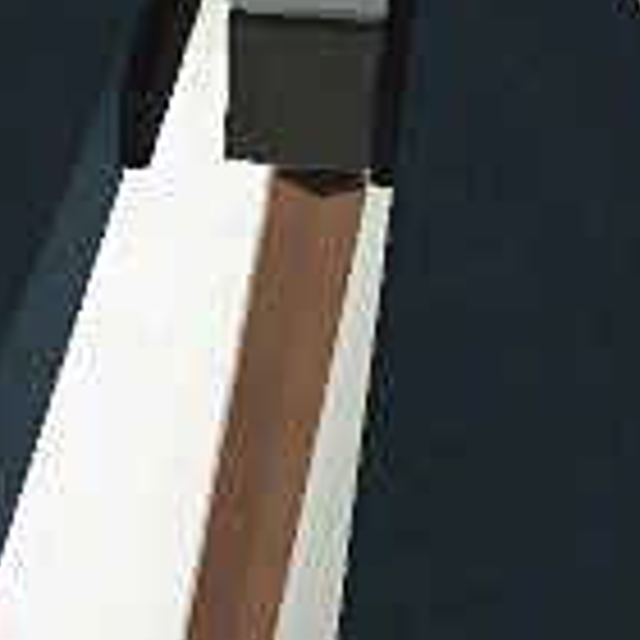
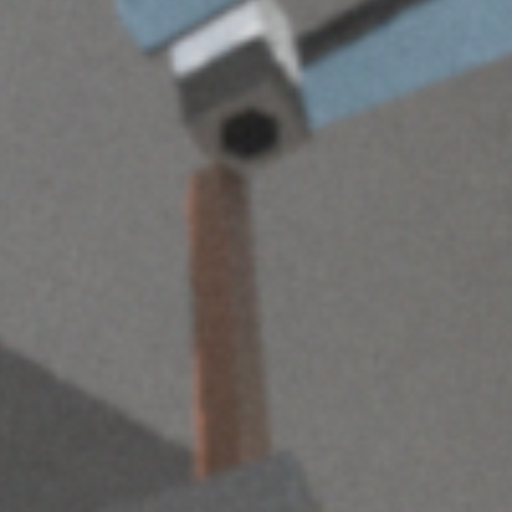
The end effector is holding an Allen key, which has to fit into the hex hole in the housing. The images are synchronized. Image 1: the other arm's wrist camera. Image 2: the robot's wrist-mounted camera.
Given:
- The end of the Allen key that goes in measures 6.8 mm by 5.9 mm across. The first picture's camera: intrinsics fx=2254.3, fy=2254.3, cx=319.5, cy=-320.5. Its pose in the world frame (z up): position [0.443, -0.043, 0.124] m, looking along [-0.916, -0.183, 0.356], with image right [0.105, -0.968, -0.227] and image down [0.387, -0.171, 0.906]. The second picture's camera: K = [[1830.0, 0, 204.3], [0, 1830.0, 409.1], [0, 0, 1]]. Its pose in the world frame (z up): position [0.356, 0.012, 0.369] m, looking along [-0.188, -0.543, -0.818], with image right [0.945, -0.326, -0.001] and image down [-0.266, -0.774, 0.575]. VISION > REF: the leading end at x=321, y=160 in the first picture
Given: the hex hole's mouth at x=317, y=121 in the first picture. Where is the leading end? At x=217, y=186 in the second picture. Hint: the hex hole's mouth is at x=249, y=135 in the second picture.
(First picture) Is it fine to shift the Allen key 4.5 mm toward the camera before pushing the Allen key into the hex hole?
No. Swing the Allen key's rear end 8 degrees right, pivoting on its leading end. Twist it 7 degrees counterclockwise, as seen from its rear end. Then make that move, and slide it straight in.
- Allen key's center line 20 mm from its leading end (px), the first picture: x=269, y=420
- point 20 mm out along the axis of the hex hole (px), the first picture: x=310, y=399
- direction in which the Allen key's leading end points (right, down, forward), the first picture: [0.17, -0.92, -0.36]
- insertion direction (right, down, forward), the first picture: [0.02, -0.93, -0.36]
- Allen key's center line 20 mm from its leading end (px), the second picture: x=224, y=296
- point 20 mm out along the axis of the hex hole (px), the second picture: x=271, y=259
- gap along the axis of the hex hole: 5.6 mm
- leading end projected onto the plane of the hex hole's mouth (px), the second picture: x=212, y=153
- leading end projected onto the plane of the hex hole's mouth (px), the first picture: x=323, y=81
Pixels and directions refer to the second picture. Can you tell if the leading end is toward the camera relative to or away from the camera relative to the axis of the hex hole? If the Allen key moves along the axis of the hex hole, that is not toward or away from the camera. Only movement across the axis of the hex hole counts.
away
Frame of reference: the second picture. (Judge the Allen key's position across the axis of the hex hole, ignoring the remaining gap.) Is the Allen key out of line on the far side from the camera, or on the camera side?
On the far side from the camera, 1.6 mm.
